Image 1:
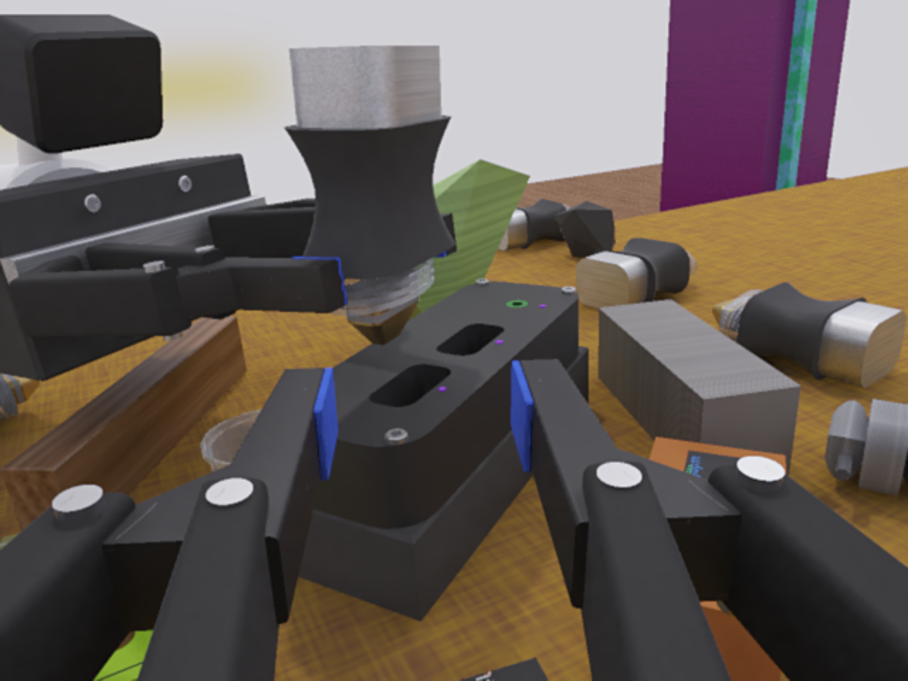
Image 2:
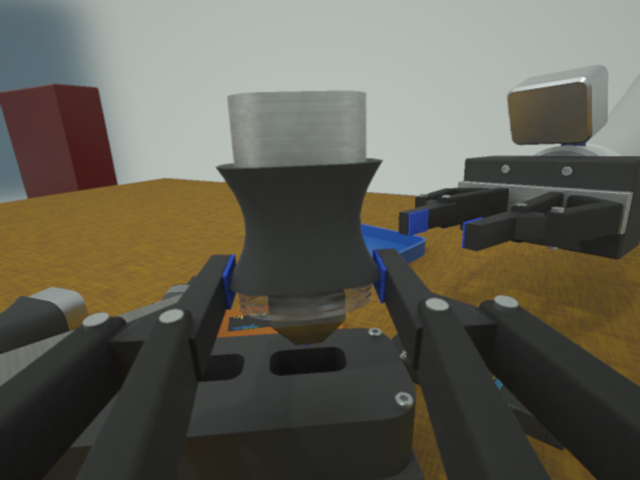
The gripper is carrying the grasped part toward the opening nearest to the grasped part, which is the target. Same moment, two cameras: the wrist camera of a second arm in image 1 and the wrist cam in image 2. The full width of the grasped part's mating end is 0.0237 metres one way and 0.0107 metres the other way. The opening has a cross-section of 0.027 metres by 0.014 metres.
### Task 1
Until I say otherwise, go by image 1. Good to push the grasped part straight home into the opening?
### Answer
No. Swing the grasped part's rear end 2.1 deg left, pivoting on its bottom. Roll it 2.5 deg clockwise, as seen from its rear end. Move the grasped part 5.7 mm right and 3.6 mm to the near side. Then guide it straight in.
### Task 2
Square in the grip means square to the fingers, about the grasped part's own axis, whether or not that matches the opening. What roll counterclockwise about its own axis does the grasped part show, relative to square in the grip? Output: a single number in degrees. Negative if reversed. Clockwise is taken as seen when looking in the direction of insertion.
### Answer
4.5
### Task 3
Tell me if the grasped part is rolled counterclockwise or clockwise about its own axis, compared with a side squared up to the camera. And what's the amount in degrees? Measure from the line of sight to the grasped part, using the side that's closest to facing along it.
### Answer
Clockwise, 32.5 deg
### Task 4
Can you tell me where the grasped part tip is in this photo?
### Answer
[386, 338]
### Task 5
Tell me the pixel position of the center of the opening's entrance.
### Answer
[411, 384]
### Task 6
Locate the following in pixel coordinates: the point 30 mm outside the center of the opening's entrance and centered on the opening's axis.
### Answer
[401, 278]
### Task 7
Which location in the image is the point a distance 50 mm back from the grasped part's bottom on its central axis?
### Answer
[373, 148]
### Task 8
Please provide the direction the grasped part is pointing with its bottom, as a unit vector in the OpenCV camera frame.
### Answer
[0.02, 0.93, 0.37]
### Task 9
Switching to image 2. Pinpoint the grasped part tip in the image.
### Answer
[308, 340]
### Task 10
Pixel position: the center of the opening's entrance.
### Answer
[307, 360]
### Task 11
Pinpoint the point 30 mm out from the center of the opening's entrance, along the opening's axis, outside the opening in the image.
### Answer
[305, 283]
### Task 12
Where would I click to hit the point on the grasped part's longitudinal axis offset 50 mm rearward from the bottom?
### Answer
[300, 185]
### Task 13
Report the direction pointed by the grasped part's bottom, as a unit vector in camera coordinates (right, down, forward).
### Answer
[0.04, 0.96, 0.28]
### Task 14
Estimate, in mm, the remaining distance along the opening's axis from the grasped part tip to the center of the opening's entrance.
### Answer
12.7 mm
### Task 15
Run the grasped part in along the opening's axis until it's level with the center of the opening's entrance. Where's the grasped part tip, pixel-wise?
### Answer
[309, 373]
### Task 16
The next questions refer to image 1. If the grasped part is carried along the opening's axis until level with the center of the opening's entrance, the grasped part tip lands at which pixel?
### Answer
[390, 380]
